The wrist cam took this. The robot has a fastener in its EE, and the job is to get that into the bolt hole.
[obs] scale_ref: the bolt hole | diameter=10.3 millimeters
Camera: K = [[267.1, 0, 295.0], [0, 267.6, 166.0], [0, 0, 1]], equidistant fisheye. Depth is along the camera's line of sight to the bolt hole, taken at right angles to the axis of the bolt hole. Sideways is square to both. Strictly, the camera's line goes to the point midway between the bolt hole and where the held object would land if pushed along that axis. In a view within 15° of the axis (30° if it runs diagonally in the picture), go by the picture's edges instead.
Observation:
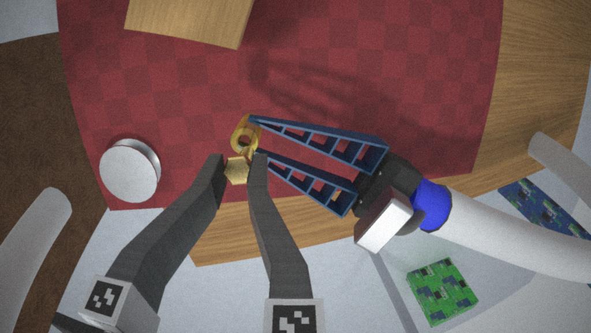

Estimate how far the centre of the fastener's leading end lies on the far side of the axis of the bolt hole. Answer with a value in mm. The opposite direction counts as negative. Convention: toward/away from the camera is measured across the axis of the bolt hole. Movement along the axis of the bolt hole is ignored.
1.8
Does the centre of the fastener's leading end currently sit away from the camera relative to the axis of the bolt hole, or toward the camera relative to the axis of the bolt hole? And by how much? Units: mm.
Away, 1.8 mm
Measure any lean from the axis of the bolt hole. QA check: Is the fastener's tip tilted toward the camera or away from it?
The tip is tilted 10° away from the camera.
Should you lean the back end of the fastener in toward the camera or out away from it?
away
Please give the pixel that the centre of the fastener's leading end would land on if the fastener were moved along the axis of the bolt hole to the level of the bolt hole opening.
(250, 146)
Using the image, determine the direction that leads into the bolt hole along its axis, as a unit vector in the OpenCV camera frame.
[-0.03, -0.43, 0.90]
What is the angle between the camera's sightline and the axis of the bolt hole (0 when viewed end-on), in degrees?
22°
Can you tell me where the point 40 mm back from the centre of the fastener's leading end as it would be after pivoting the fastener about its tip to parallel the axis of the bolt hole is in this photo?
(239, 178)
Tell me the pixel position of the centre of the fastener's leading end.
(248, 152)
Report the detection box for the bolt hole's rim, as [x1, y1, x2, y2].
[237, 135, 250, 148]
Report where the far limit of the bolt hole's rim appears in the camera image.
(241, 147)
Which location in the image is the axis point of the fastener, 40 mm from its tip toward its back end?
(239, 166)
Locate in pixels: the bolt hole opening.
(244, 141)
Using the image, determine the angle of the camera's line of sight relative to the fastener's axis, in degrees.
14°
